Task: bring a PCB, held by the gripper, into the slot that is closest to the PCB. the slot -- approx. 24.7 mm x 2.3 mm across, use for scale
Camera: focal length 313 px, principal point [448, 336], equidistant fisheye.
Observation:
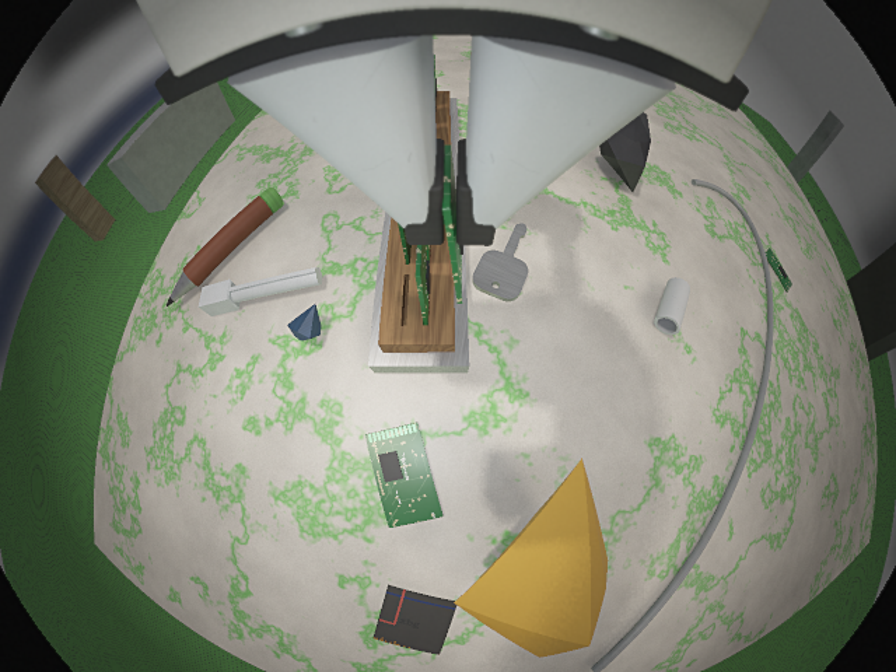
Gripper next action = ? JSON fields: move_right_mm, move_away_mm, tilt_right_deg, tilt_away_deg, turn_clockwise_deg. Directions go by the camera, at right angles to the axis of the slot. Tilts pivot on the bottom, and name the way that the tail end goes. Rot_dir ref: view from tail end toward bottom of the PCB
{"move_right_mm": -21.3, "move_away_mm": 6.7, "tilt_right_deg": 6, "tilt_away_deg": -1, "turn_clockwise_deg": -1}
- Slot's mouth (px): [405, 298]
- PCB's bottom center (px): [459, 272]
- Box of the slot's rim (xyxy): [401, 274, 409, 325]
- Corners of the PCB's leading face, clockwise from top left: [457, 244], [461, 244], [462, 303], [457, 303]
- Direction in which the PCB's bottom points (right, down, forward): [0.10, 0.36, 0.93]
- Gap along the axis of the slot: 27.0 mm
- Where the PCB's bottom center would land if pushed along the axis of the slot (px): [457, 307]
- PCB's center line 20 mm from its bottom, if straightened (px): [462, 234]
